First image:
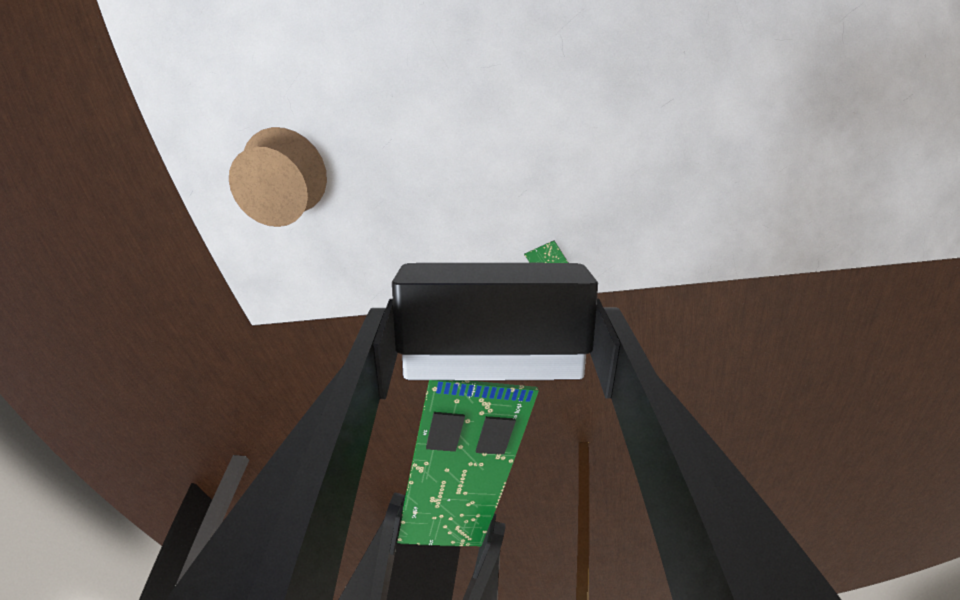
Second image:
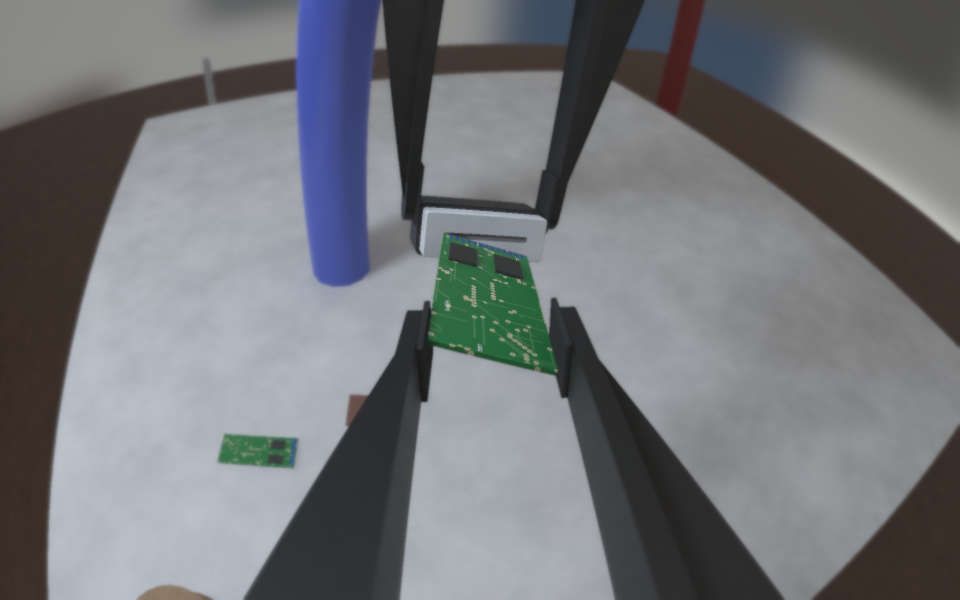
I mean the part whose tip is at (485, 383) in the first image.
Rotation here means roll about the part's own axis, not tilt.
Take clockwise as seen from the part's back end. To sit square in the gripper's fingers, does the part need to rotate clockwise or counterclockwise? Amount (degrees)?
Counterclockwise, 18°
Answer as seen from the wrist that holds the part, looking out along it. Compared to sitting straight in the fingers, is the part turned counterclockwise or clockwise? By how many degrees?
Clockwise, 18°
